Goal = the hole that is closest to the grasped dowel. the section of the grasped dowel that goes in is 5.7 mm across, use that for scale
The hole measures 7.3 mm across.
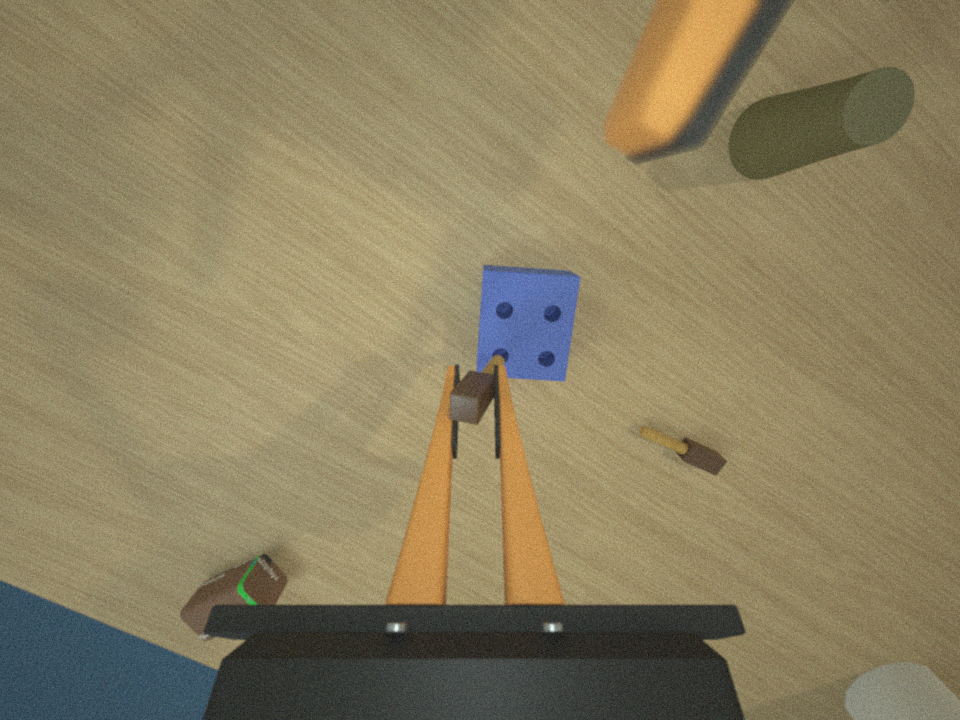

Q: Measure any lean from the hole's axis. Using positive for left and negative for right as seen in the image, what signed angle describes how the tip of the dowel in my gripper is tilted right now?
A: -16°
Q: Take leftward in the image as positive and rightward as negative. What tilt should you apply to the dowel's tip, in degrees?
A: 16°
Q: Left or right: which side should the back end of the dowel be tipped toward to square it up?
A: Right
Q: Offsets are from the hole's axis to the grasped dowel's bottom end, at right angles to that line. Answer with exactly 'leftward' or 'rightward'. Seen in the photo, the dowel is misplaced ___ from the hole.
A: leftward
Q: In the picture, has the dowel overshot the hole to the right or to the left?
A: It has overshot to the left.
